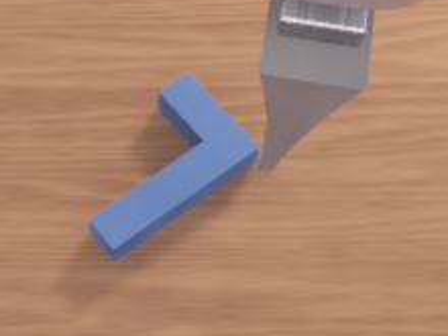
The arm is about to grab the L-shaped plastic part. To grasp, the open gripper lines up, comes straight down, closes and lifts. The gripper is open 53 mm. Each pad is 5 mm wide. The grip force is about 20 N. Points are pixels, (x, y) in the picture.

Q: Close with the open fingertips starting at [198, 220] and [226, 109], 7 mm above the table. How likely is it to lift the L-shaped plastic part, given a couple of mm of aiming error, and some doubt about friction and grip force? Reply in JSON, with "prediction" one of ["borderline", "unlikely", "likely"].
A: {"prediction": "unlikely"}
